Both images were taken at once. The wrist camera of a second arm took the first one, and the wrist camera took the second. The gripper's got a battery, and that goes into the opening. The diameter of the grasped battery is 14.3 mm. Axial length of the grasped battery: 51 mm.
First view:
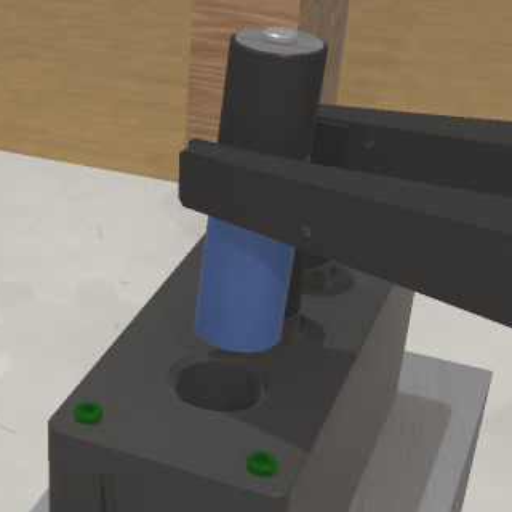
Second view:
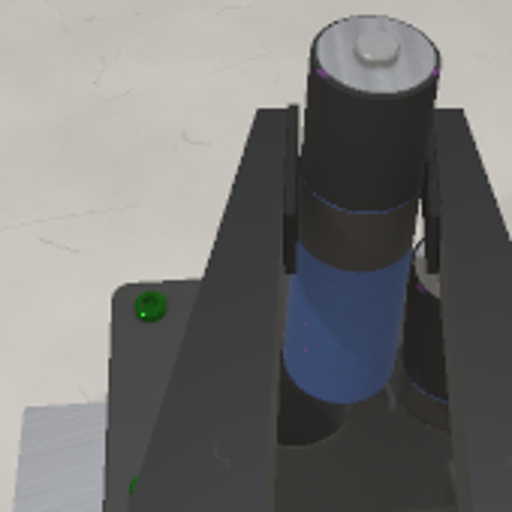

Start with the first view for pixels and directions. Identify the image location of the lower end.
(236, 332)
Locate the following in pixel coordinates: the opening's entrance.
(218, 380)
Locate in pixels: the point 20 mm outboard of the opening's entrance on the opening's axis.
(227, 276)
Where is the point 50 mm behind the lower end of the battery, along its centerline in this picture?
(279, 39)
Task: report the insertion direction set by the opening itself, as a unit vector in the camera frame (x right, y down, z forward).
[0.02, 0.87, 0.50]
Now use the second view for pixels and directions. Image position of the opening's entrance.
(294, 390)
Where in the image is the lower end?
(339, 357)
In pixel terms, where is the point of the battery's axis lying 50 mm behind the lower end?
(376, 53)
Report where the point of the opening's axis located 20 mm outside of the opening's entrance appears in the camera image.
(296, 281)
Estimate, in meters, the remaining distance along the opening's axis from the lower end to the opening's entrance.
0.007 m
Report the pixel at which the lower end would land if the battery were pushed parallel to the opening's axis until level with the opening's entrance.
(337, 392)
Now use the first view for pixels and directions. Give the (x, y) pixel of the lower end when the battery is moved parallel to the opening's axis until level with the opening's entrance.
(233, 365)
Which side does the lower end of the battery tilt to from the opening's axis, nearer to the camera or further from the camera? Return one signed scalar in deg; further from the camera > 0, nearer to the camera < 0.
-2
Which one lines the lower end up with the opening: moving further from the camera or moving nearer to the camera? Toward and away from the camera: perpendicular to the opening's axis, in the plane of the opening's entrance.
Nearer
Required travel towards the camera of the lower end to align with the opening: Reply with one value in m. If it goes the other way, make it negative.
0.005
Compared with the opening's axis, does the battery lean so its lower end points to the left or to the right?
Left
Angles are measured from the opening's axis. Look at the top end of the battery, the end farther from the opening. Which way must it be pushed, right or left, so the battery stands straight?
Left
